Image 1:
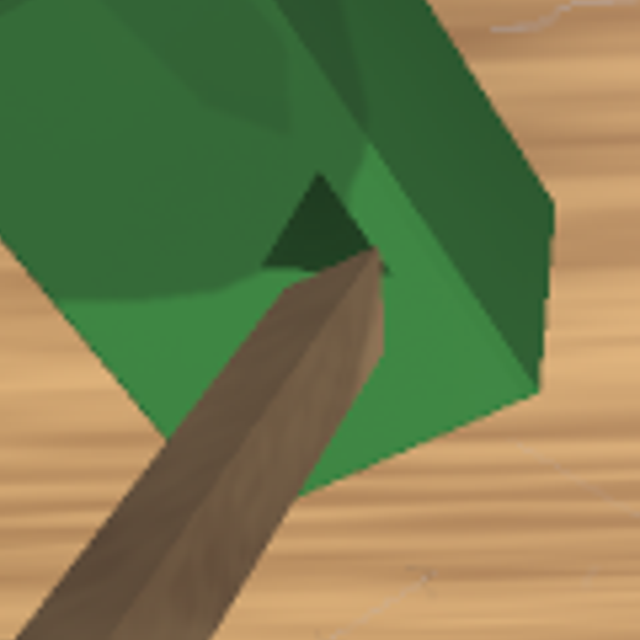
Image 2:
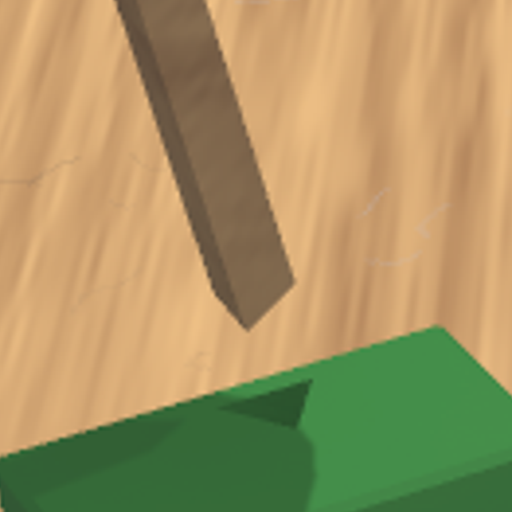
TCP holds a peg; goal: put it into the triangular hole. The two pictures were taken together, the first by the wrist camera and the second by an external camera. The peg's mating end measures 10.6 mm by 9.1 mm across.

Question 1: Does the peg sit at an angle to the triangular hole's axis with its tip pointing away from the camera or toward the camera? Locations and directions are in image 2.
Away

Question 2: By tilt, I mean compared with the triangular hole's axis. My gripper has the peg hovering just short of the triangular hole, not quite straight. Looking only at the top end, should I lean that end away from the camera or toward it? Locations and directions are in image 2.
Away from the camera.

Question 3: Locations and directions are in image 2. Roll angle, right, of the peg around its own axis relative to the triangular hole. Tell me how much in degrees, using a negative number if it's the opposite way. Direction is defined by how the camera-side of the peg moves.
-29

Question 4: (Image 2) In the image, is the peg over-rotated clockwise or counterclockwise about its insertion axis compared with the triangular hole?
clockwise

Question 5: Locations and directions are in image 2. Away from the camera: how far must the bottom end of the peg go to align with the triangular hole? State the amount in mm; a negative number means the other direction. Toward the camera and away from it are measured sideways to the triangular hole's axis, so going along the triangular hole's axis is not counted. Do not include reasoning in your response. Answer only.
-5
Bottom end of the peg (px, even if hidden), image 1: (352, 290)
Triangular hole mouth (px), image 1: (323, 238)
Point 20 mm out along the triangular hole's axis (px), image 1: (282, 357)
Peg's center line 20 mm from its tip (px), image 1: (268, 412)
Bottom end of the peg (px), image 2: (253, 307)
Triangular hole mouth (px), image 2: (275, 405)
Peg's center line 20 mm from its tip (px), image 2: (210, 177)
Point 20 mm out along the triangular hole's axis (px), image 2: (247, 264)
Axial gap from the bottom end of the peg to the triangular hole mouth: 12 mm
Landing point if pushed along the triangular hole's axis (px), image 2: (269, 387)
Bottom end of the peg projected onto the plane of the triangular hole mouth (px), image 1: (371, 226)

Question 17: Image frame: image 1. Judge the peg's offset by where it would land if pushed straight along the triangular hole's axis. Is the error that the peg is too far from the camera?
No

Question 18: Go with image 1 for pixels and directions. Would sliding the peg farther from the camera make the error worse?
No
